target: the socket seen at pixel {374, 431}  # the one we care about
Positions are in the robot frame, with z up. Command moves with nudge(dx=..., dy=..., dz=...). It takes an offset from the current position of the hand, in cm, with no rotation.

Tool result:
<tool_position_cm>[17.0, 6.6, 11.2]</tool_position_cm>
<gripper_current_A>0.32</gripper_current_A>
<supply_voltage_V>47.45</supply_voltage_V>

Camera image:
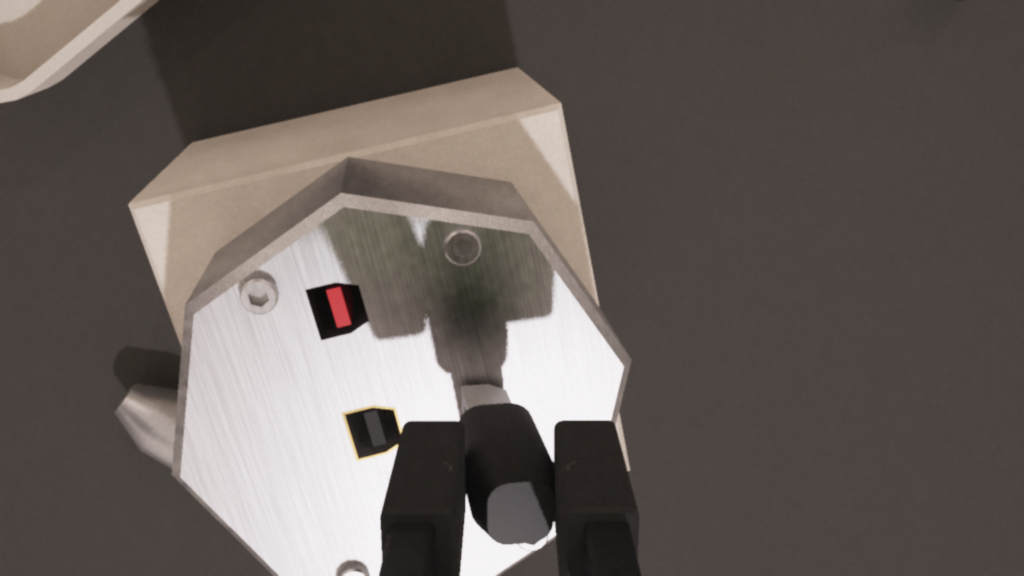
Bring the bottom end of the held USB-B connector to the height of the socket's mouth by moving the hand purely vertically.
nudge(dx=0.0, dy=0.0, dz=-0.1)
